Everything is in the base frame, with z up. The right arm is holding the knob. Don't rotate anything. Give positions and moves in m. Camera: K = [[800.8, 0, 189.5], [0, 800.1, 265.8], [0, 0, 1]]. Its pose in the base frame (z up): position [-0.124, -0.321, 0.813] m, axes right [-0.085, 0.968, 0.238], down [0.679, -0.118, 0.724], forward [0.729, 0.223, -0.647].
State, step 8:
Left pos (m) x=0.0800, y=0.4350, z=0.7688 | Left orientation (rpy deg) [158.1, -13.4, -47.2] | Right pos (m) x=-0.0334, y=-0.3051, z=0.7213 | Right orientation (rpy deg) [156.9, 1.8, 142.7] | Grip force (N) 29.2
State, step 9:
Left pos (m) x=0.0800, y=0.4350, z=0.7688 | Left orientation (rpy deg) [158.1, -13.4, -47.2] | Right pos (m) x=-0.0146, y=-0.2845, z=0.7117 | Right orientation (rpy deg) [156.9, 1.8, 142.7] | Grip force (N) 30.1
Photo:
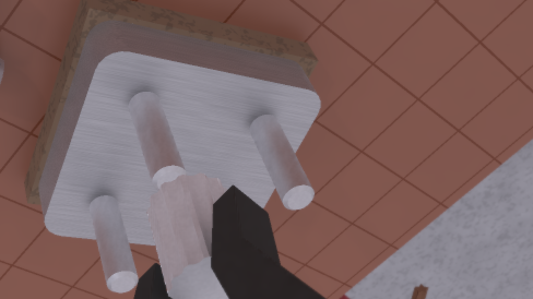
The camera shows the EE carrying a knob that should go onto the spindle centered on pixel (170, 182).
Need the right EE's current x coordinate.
-0.0146 m
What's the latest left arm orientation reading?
[158.1, -13.4, -47.2]
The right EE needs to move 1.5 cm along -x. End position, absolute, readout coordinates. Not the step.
x=-0.0296, y=-0.2845, z=0.7117
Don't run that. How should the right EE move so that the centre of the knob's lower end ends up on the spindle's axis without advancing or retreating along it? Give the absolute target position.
x=0.0063, y=-0.2798, z=0.7117
